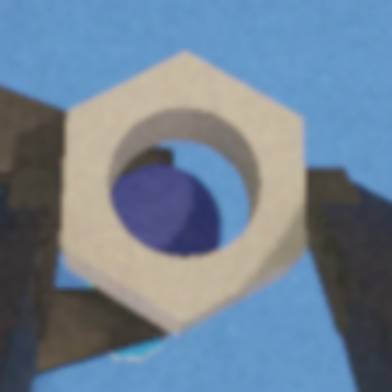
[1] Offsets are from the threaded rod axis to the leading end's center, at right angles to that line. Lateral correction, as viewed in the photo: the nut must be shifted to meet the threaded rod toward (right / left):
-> Left
